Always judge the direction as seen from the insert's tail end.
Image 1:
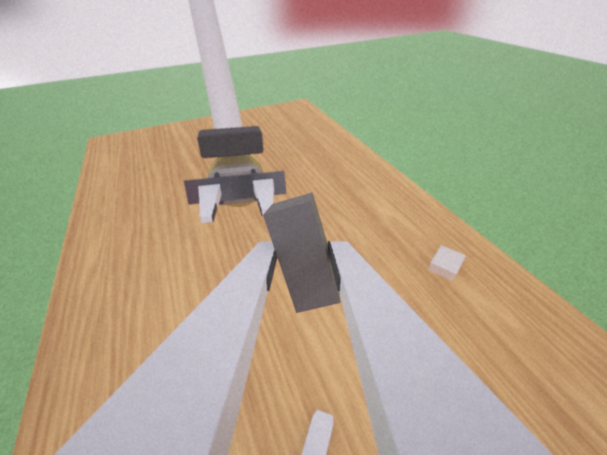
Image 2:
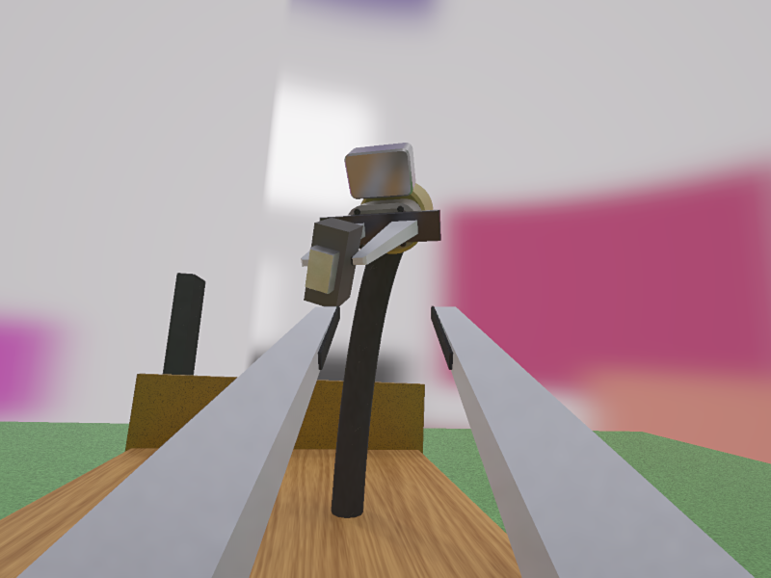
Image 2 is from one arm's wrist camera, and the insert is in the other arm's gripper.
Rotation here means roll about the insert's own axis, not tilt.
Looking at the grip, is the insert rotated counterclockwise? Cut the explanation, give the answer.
Yes
